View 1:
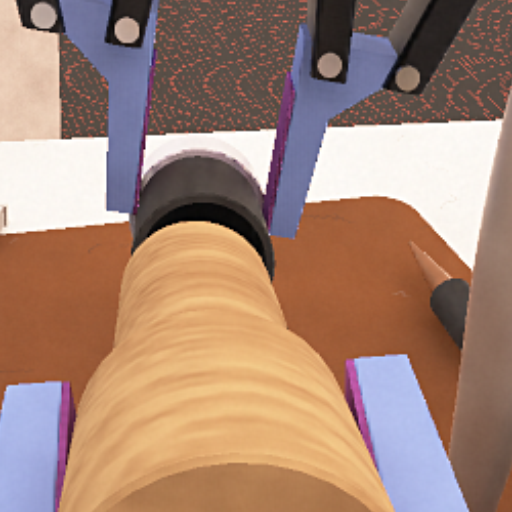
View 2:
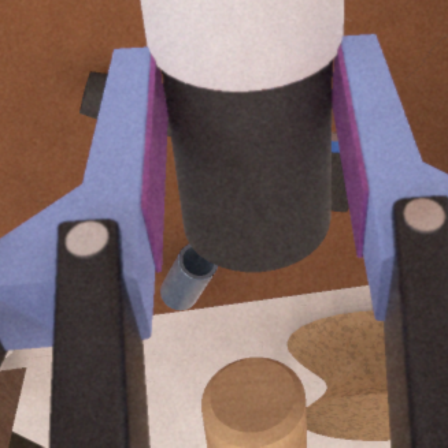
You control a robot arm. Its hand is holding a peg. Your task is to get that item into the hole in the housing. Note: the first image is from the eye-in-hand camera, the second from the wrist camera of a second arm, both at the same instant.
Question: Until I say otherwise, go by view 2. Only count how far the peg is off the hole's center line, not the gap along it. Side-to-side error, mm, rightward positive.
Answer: -3.2 mm
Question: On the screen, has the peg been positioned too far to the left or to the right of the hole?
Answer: It has been positioned too far to the left.
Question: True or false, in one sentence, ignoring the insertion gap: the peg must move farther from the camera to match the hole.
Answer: True, it must move farther from the camera.
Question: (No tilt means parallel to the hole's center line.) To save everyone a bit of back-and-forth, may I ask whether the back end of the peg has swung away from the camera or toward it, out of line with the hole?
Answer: Toward
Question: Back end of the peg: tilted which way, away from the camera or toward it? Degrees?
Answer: Toward the camera, 2.2°
